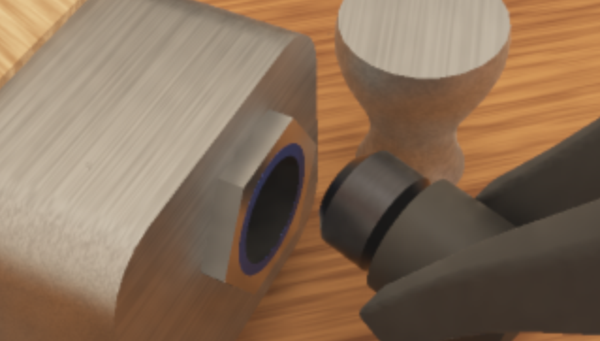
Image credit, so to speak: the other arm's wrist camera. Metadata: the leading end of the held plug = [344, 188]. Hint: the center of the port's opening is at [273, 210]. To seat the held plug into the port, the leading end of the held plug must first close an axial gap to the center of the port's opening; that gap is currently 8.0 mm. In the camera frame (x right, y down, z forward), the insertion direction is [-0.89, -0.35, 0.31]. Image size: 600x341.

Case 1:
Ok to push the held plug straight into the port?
No. Swing the held plug's rear end 15 deg up in the image and 5 deg away from the camera, pivoting on its tip. Shift the held plug 7.6 mm down in the image and 7.4 mm towards the camera. Then slide it straight in.

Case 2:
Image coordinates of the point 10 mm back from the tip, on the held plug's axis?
[390, 221]

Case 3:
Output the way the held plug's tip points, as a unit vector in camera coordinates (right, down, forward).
[-0.74, -0.57, 0.36]

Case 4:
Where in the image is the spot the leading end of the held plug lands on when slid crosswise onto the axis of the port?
[316, 226]

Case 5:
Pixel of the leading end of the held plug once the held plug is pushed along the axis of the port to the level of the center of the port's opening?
[302, 172]
